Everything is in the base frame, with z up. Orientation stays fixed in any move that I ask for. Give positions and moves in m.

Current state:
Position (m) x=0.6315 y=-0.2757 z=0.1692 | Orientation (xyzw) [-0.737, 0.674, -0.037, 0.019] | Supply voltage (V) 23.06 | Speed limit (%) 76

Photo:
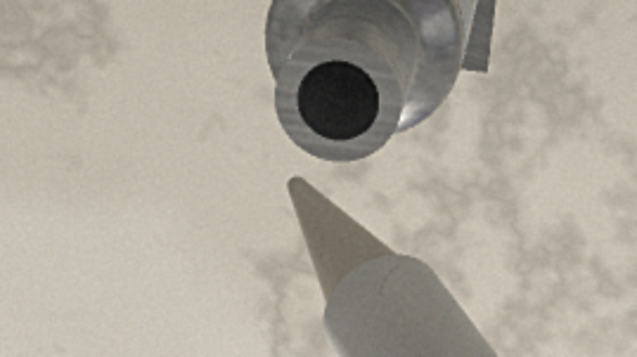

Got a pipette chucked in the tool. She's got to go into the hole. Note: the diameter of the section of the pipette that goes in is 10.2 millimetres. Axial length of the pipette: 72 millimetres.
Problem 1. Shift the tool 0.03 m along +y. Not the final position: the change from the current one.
x=0.0000 y=0.0300 z=0.0000
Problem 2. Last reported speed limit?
76%
